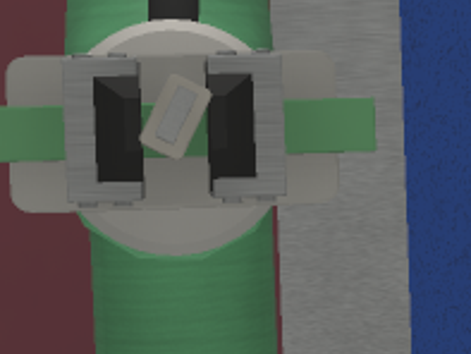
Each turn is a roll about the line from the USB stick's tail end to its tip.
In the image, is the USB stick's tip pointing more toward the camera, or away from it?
Toward
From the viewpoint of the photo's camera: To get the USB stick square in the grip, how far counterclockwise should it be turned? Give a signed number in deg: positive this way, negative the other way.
+27
